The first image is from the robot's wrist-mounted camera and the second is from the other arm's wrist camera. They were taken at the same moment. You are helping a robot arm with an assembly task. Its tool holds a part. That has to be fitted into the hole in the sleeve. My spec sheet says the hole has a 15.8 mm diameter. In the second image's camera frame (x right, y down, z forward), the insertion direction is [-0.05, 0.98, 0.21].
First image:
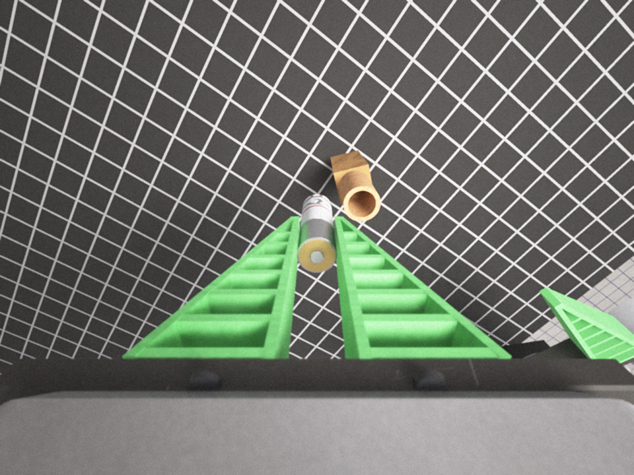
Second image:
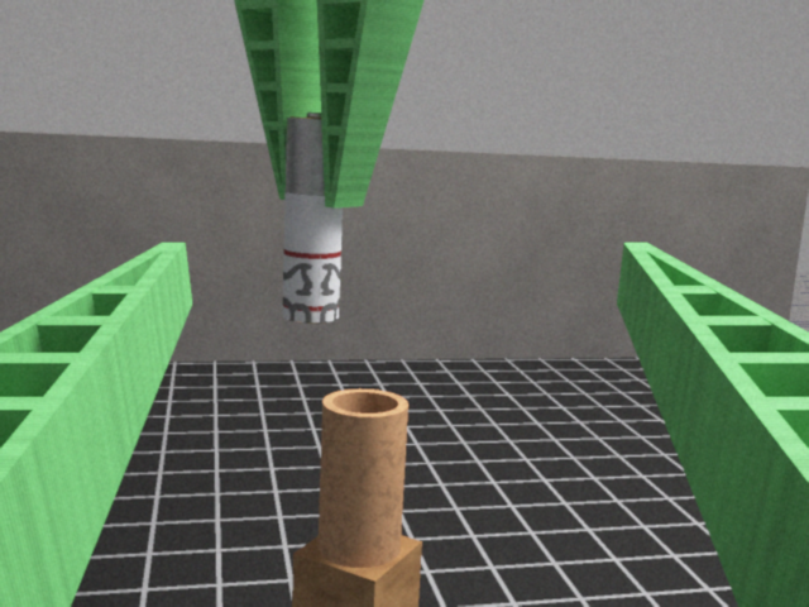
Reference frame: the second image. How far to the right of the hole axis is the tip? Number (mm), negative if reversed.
-14.3
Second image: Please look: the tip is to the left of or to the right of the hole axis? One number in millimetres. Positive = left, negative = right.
+14.3
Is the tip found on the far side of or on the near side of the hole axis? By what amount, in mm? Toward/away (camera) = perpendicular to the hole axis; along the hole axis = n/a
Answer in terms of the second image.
20.6 mm to the far side
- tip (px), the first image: [316, 207]
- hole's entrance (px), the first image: [361, 204]
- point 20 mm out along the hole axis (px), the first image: [367, 217]
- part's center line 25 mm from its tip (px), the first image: [316, 227]
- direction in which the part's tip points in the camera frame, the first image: [0.00, -0.43, 0.90]
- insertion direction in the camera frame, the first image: [0.00, -0.43, 0.90]
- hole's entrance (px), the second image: [365, 402]
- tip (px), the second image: [310, 317]
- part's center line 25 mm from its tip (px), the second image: [313, 220]
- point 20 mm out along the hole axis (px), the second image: [369, 320]
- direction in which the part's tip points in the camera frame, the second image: [-0.05, 0.98, 0.21]
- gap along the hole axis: 15.3 mm
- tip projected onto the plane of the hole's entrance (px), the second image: [308, 375]
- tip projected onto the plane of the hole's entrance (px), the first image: [316, 198]
